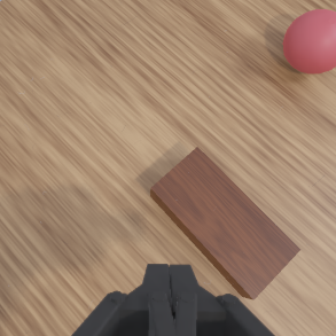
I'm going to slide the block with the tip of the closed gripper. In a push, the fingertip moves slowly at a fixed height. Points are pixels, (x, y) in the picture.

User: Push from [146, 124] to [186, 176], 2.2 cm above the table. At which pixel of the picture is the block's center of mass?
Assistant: [219, 220]

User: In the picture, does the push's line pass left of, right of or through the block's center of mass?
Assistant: Through it

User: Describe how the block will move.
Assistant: It slides along with almost no turn.
